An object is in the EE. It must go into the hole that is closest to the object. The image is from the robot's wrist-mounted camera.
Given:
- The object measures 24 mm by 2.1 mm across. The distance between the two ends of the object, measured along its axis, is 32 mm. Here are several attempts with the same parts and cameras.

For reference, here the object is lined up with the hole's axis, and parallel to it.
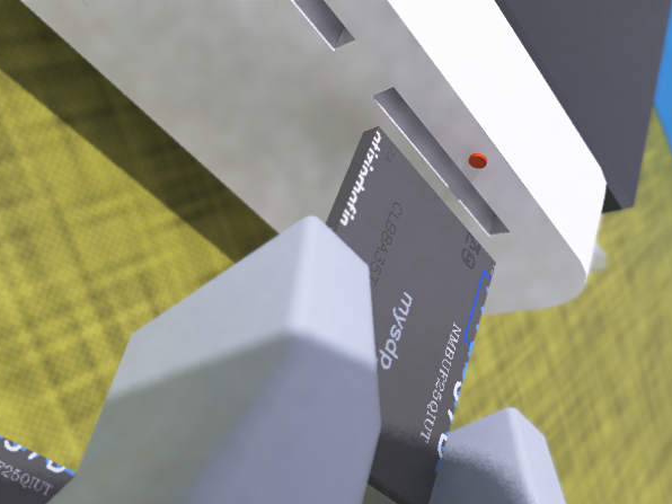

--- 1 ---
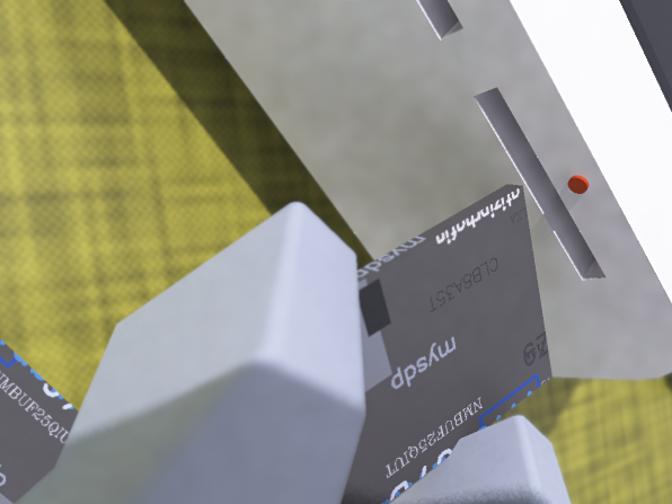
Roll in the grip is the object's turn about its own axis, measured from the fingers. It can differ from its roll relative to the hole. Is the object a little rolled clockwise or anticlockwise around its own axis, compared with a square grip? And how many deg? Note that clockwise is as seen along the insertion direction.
clockwise, 2°

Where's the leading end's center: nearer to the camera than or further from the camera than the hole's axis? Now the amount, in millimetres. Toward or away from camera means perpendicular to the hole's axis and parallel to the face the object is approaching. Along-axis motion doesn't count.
further, 8 mm

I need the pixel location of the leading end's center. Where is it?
[532, 285]

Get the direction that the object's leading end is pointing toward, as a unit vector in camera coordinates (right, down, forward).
[0.79, -0.47, 0.39]

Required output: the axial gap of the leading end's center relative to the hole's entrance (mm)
5 mm

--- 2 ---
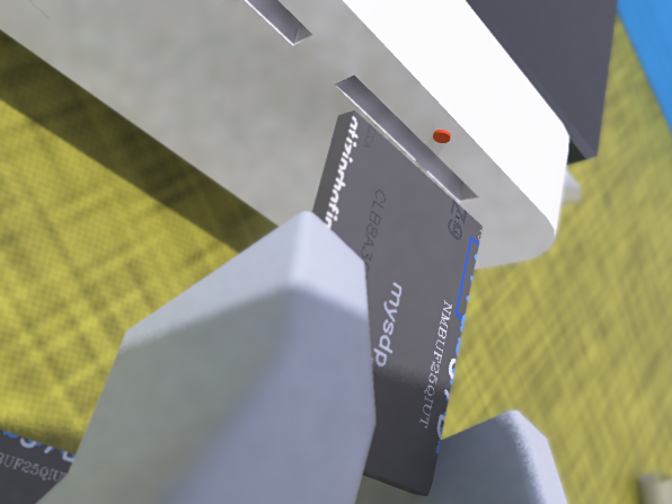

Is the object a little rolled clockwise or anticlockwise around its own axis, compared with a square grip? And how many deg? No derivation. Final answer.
clockwise, 3°

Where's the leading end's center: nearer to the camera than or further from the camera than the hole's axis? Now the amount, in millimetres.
nearer, 6 mm

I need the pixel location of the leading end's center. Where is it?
[417, 174]

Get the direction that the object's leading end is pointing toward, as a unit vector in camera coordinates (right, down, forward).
[0.24, -0.93, 0.27]

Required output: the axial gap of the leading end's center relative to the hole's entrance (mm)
8 mm

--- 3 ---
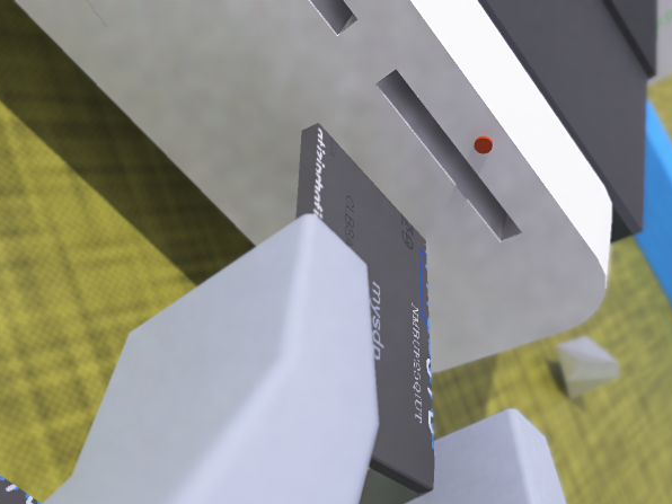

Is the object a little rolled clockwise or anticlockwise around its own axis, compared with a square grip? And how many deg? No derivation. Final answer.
clockwise, 7°

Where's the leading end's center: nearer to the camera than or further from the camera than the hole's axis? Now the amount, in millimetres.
further, 3 mm

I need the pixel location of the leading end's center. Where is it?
[370, 189]

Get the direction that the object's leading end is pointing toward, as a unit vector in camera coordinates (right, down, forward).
[0.04, -0.88, 0.47]

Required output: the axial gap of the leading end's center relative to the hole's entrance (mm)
6 mm

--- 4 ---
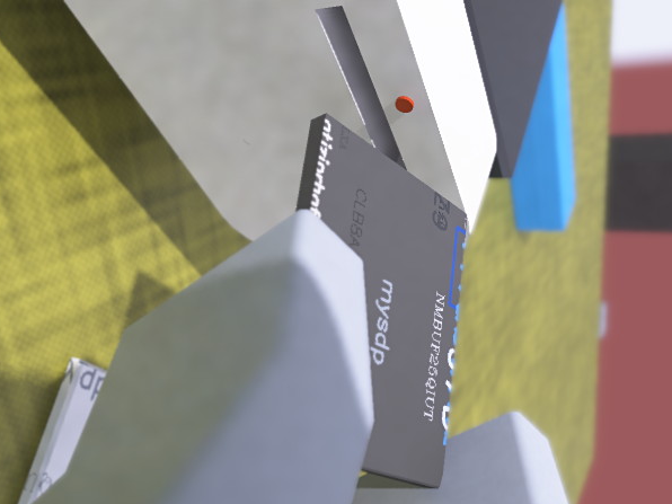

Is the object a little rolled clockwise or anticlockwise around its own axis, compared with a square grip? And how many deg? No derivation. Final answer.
0°

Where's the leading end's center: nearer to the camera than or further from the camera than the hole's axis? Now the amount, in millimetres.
0 mm

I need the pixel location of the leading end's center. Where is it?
[396, 169]

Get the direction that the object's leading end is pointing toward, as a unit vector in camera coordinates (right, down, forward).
[0.15, -0.95, 0.28]

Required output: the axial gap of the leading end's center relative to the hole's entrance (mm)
7 mm

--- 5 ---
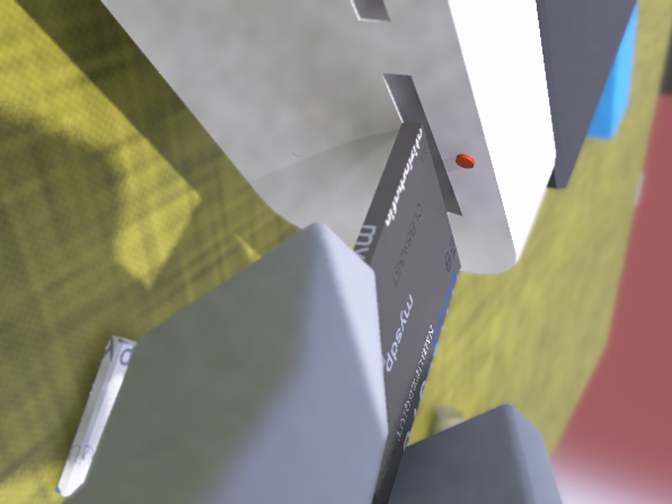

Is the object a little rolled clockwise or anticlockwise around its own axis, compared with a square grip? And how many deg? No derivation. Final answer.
clockwise, 23°

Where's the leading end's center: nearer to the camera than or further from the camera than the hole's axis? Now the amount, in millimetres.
further, 5 mm

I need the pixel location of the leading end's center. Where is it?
[435, 201]

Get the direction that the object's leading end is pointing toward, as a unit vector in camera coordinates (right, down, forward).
[0.33, -0.85, 0.41]

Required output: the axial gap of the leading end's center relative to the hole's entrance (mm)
2 mm

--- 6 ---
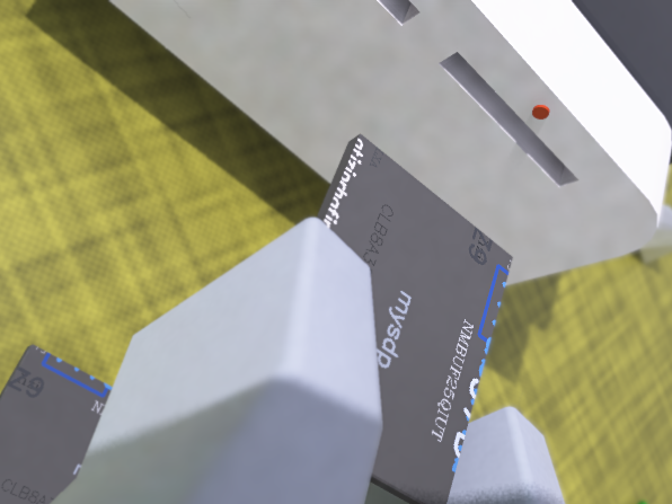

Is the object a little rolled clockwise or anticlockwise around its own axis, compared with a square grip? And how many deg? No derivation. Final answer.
anticlockwise, 12°

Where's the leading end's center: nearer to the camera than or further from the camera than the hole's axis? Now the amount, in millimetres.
nearer, 4 mm

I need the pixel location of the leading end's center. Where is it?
[435, 200]

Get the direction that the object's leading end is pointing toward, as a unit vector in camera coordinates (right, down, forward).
[0.33, -0.85, 0.41]

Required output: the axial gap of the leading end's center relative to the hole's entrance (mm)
18 mm

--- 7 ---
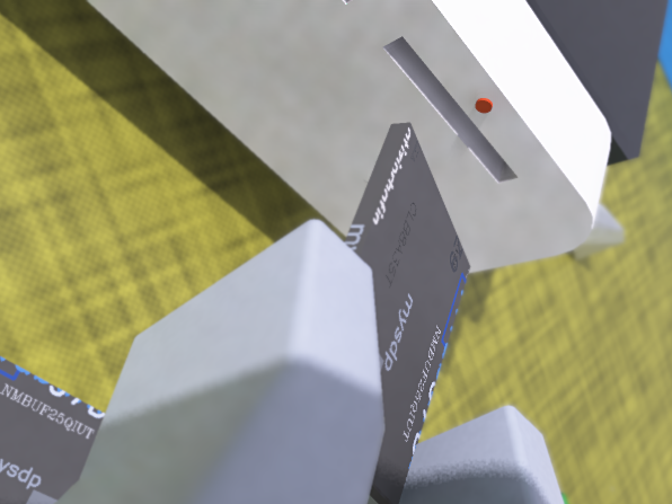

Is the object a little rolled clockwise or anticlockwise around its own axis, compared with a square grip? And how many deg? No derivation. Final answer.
clockwise, 17°

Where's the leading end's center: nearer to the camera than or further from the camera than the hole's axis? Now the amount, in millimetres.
nearer, 2 mm

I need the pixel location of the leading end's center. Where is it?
[435, 201]

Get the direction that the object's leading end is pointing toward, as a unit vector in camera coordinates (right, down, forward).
[0.34, -0.85, 0.41]

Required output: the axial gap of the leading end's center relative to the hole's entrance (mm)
14 mm
